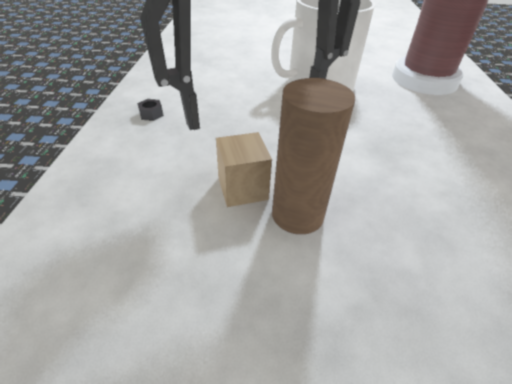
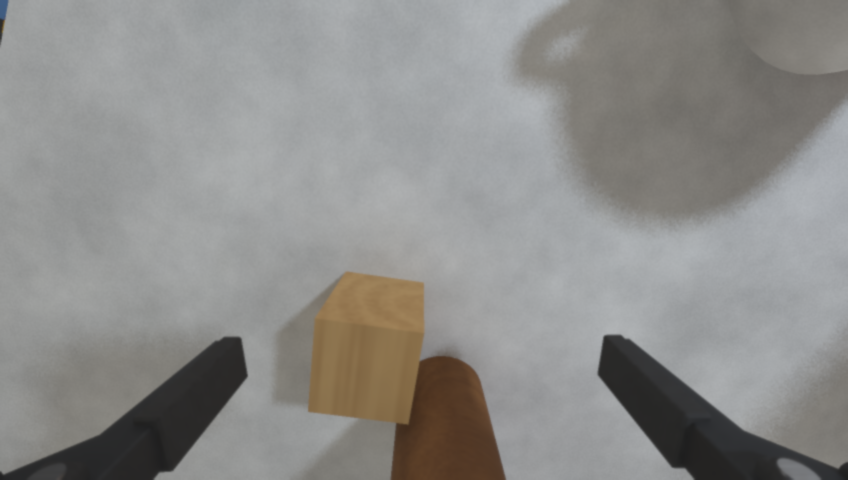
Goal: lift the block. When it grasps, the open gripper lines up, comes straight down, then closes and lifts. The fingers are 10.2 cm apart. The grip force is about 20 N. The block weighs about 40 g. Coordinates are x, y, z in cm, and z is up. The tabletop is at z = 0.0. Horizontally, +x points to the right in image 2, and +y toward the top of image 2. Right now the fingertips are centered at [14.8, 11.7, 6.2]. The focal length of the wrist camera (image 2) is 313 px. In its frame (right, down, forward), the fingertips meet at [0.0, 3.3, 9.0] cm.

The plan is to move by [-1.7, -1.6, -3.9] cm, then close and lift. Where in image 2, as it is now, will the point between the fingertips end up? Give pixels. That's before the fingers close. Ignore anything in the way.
[382, 333]

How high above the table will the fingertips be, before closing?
2.3 cm

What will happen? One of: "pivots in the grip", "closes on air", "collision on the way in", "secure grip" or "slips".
secure grip

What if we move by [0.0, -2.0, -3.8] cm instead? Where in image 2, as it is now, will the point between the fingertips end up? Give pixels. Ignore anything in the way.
[422, 342]

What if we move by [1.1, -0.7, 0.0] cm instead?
[461, 377]

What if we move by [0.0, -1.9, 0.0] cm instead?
[423, 411]
